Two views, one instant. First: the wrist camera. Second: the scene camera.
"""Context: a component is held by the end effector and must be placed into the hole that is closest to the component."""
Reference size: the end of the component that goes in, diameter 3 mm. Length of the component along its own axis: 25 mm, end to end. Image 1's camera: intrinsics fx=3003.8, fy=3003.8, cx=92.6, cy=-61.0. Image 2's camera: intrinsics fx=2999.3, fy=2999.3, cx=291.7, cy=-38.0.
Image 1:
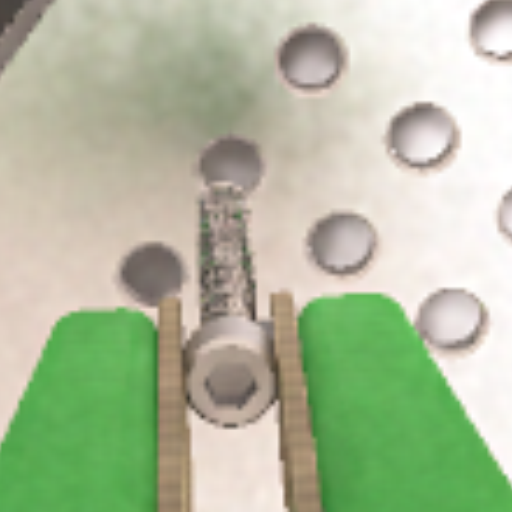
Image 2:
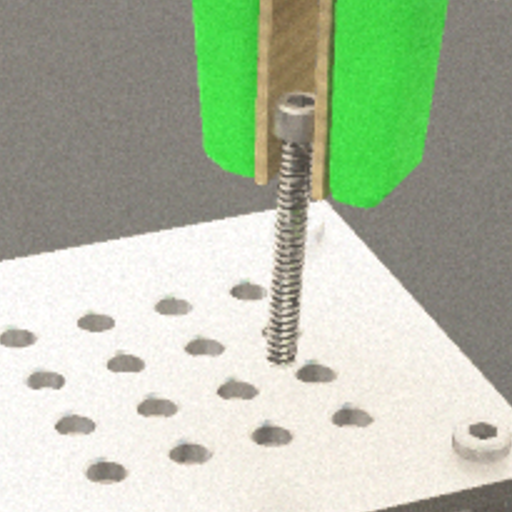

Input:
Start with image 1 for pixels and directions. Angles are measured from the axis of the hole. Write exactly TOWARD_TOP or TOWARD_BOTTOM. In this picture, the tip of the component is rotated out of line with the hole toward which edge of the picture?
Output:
TOWARD_TOP
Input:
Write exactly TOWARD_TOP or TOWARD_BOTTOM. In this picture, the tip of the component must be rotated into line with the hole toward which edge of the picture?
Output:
TOWARD_BOTTOM
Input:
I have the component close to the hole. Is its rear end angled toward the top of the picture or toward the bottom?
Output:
Bottom
